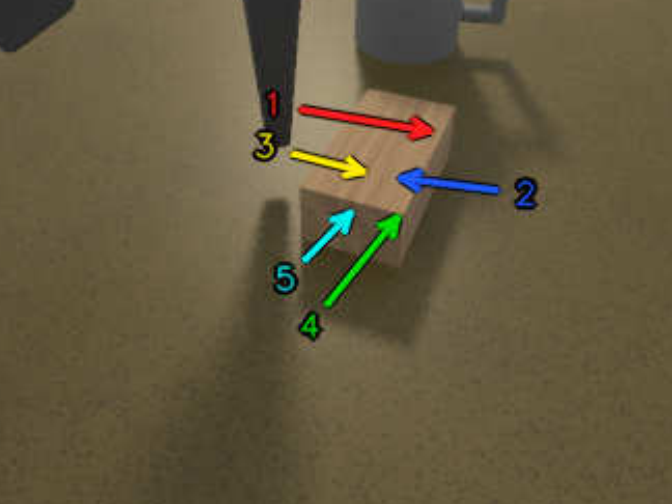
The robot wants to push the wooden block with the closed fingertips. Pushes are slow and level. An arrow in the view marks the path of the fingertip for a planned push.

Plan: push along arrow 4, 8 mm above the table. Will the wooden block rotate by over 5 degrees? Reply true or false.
true
